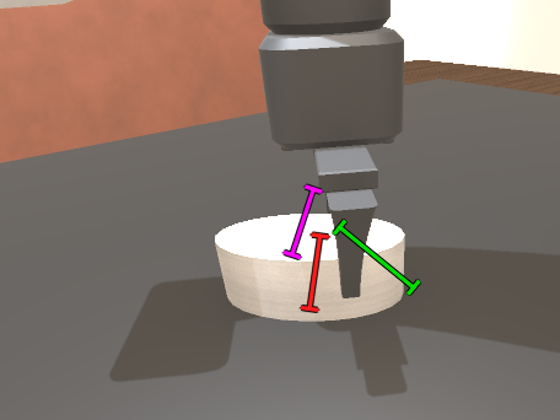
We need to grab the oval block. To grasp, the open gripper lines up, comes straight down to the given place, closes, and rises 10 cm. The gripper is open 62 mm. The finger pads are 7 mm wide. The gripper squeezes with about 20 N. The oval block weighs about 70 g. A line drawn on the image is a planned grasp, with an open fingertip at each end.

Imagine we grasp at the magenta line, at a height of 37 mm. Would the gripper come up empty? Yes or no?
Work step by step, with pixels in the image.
Open fingertips: (291, 254) and (313, 189)
Way in: clear.
Between the pads: nothing. They close 7 mm short of it.
Answer: Yes
